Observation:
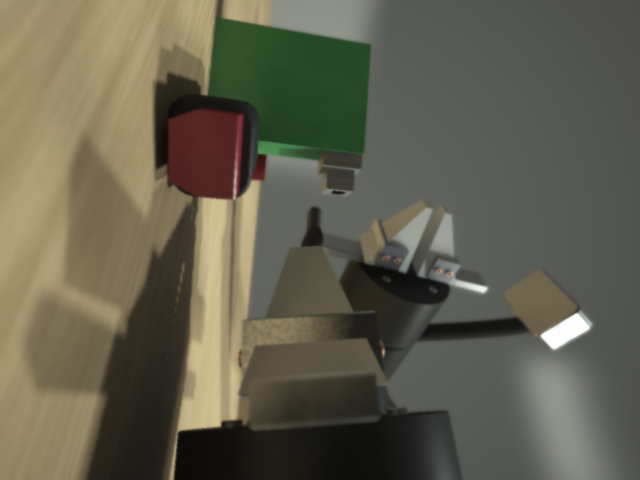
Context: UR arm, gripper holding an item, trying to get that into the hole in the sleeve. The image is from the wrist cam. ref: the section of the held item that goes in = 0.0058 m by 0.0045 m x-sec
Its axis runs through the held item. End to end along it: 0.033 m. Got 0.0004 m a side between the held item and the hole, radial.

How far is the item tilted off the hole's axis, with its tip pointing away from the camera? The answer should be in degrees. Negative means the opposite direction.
22
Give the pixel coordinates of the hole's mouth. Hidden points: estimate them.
(336, 192)
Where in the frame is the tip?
(313, 210)
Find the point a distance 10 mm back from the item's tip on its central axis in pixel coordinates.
(312, 235)
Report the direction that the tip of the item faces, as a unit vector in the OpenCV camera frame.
[0.04, -0.90, 0.44]
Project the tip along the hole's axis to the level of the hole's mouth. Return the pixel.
(315, 187)
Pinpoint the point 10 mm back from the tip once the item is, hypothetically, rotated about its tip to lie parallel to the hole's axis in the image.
(311, 238)
